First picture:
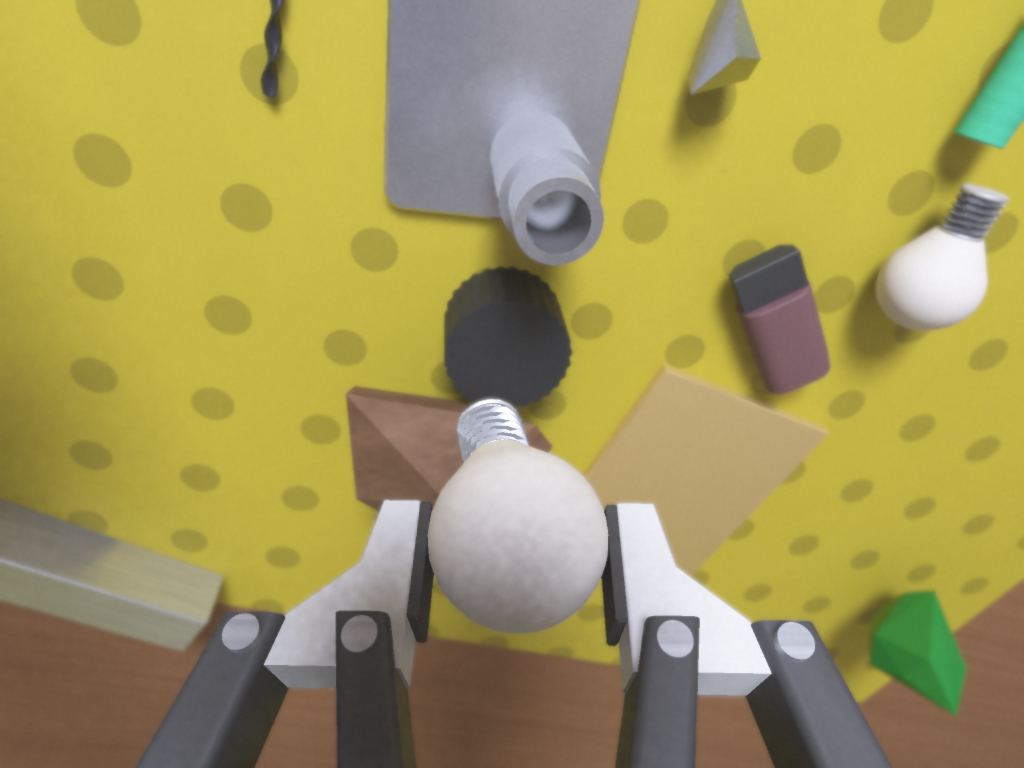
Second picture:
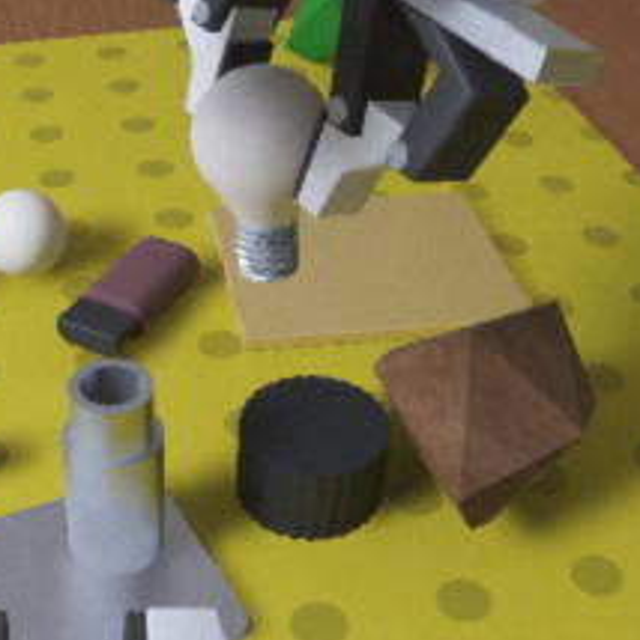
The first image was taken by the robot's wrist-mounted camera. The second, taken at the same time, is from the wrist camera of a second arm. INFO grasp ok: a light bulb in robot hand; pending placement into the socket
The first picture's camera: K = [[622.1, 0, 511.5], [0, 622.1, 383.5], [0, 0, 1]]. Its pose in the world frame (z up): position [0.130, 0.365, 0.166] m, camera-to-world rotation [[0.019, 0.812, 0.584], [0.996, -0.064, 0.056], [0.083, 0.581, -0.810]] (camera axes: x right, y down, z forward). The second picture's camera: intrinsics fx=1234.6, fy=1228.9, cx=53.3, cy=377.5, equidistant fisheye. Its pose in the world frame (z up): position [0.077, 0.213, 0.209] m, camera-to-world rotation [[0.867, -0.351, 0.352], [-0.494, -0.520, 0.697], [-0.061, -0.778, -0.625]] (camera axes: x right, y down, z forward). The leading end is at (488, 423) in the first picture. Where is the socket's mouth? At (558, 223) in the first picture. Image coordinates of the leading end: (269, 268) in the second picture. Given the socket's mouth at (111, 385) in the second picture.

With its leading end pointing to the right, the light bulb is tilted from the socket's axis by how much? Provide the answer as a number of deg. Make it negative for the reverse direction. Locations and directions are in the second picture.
3.8

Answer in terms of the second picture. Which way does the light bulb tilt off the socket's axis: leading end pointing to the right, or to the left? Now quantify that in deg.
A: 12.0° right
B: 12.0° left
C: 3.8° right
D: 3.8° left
C

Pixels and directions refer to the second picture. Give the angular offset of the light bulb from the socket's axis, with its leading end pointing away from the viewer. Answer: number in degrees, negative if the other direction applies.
-4.9

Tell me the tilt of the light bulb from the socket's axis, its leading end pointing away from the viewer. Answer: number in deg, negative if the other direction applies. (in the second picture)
-4.9
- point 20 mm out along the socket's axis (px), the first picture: (575, 266)
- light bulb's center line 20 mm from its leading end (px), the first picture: (508, 501)
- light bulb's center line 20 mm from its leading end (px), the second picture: (265, 174)
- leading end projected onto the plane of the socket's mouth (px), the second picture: (263, 381)
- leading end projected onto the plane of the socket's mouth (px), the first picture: (481, 343)
